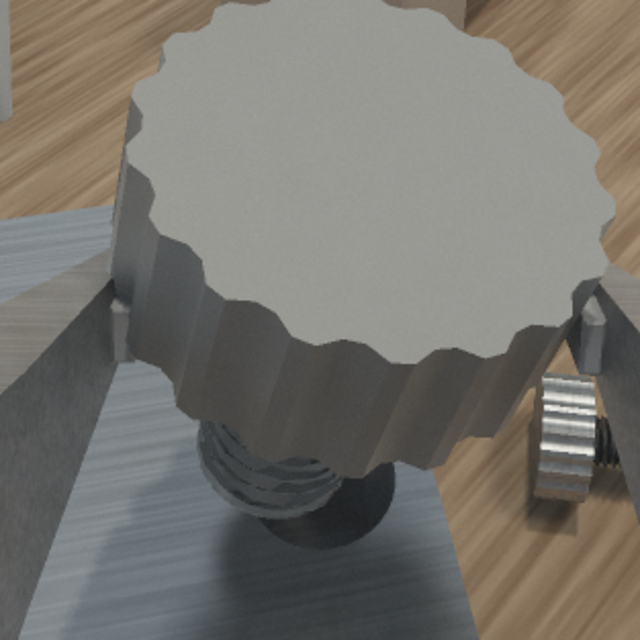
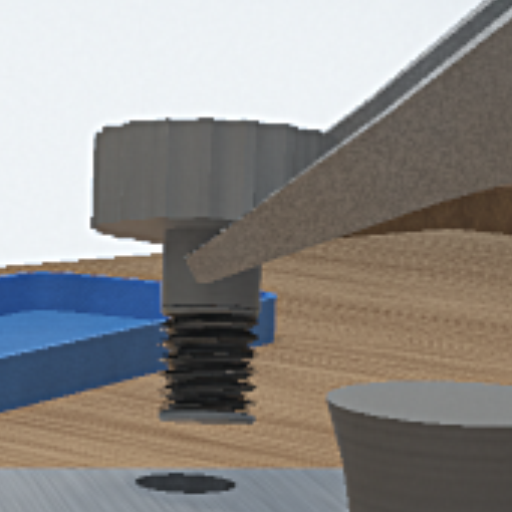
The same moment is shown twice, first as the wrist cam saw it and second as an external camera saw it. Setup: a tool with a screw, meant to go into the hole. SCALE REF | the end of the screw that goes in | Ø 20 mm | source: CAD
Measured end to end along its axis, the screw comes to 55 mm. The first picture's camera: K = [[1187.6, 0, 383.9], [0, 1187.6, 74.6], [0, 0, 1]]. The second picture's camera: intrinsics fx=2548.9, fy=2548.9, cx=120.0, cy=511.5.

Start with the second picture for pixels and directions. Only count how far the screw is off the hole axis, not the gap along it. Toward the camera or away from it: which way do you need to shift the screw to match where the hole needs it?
Away

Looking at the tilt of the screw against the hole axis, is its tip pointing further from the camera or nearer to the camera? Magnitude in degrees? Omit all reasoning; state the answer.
Nearer, 12°

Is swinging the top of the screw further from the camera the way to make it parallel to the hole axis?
No

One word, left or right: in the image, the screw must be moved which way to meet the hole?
left

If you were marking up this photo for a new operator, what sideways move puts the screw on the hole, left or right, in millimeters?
Left, 4 mm
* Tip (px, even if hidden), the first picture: [271, 448]
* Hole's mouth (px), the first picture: [321, 478]
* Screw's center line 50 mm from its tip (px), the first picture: [365, 187]
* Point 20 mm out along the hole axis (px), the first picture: [321, 395]
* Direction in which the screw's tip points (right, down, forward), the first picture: [-0.25, 0.72, 0.65]
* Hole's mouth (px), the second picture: [185, 483]
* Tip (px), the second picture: [206, 422]
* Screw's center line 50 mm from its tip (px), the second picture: [215, 166]
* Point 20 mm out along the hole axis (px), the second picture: [189, 383]
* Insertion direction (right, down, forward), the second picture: [-0.03, 0.98, 0.21]
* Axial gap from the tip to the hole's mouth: 14 mm
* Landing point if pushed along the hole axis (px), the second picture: [203, 490]
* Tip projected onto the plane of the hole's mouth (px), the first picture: [275, 502]
